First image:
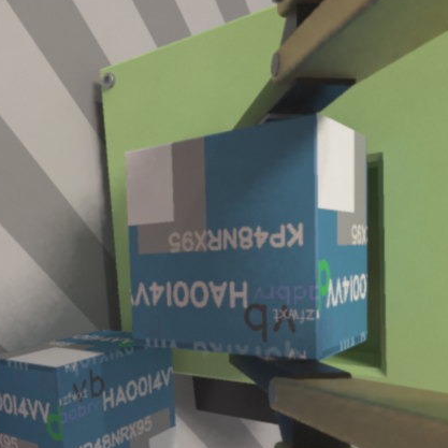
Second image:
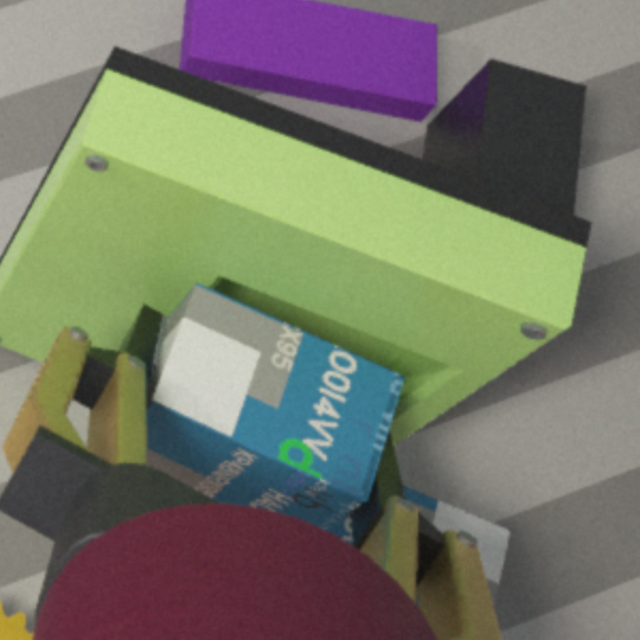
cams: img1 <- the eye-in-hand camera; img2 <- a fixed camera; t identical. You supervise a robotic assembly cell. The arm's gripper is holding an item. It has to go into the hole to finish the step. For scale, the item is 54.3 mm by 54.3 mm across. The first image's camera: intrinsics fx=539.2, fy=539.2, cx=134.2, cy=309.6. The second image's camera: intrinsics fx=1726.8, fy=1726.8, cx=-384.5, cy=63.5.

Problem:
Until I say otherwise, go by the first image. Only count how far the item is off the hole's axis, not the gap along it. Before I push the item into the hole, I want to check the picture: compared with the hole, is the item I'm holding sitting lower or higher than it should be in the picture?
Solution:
higher
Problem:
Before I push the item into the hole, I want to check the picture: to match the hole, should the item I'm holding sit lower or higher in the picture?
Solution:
lower
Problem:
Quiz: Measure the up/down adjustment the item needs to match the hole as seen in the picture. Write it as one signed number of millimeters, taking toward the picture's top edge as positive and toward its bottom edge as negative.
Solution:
-7.9 mm
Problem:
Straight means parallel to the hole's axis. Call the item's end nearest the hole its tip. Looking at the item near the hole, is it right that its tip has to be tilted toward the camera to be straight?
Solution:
Yes
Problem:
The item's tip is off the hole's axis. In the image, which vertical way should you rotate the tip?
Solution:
Up
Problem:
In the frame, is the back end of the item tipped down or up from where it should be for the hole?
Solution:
up
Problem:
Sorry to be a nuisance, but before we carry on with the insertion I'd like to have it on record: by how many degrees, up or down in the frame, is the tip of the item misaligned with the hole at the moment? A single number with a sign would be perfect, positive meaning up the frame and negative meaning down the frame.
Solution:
-3°
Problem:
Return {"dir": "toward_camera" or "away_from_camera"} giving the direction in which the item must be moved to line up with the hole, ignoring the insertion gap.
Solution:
{"dir": "away_from_camera"}
